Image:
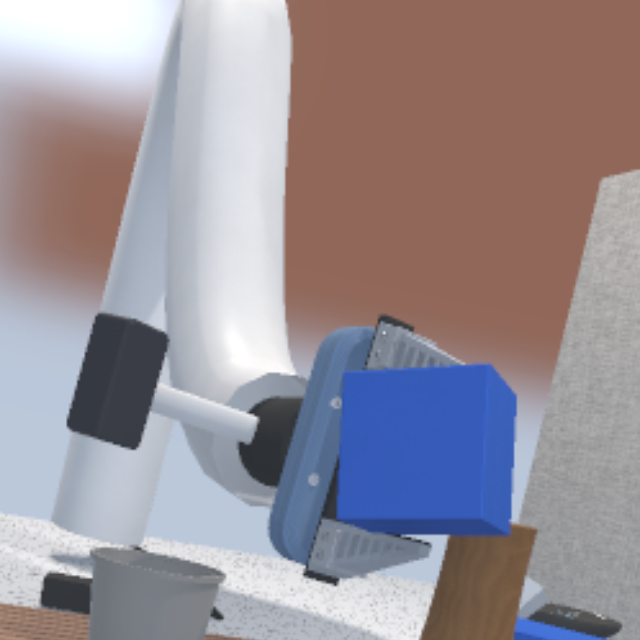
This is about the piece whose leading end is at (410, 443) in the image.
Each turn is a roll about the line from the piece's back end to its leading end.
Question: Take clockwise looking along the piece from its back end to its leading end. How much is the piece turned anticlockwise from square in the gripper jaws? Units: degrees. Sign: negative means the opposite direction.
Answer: -15
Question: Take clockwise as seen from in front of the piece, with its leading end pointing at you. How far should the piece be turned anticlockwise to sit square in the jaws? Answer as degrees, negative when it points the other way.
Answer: -15
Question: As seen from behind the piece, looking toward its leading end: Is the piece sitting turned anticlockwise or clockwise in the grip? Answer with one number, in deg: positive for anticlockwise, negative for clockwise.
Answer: -15
